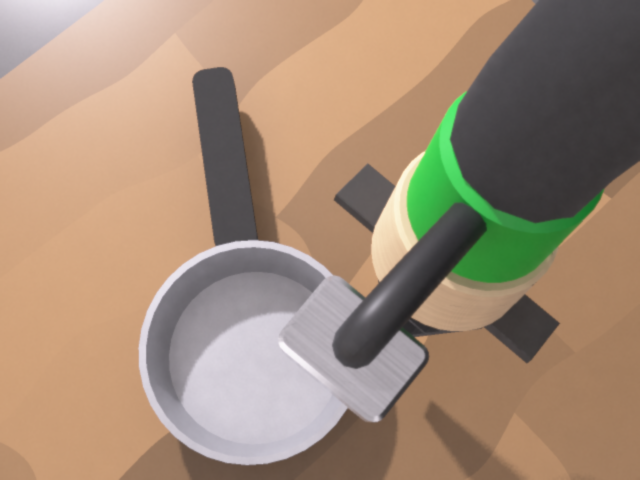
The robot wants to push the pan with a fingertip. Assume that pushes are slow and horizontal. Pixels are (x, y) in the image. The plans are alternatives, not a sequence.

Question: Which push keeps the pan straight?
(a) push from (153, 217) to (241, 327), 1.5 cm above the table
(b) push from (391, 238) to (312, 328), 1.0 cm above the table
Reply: (a)
